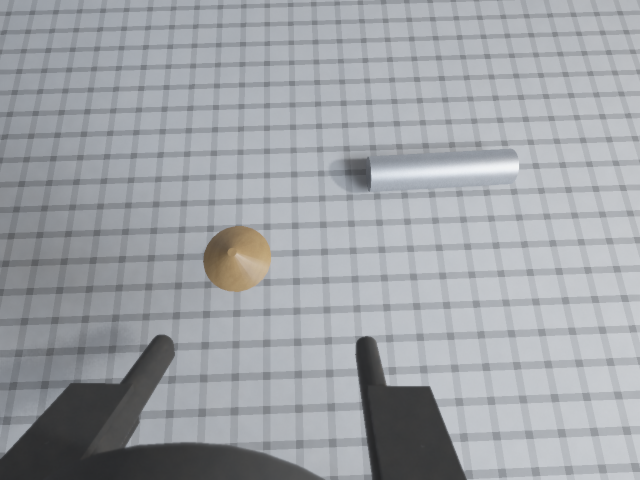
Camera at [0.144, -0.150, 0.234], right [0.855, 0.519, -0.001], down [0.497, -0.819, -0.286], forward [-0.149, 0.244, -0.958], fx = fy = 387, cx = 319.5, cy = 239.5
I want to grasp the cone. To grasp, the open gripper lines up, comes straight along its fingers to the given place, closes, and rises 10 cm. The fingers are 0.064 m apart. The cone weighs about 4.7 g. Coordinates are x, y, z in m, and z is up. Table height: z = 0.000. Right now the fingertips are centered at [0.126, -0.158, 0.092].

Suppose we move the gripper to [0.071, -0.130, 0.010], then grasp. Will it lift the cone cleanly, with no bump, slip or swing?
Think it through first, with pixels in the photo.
Open fingertips: [179, 260] and [286, 260]
Their height above the table: 0.010 m
Way in: clear.
The fingers overlap it by 0.003 m from their tips.
They meet a corner or a slope.
That's too steep for friction to hold.
Answer: No

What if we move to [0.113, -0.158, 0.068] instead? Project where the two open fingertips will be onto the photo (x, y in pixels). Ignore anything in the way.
[171, 332] and [323, 333]

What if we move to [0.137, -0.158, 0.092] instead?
[201, 365] and [384, 366]

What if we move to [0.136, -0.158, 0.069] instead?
[214, 361] and [371, 362]

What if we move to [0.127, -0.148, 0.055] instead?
[219, 331] and [361, 332]

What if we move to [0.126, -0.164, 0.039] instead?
[207, 360] and [339, 361]

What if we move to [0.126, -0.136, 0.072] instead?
[223, 303] and [376, 304]
